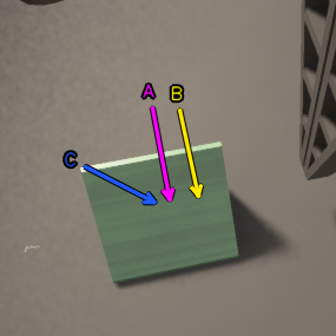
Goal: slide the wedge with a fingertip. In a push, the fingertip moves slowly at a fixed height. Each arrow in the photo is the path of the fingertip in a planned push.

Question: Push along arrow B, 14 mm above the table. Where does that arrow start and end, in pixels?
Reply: From (179, 109) to (198, 195)

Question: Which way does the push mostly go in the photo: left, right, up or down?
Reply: down

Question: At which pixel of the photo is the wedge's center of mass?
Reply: (164, 208)

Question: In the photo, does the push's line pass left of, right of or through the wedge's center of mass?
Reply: Right of it

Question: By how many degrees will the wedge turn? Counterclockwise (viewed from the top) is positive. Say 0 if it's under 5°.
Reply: -36
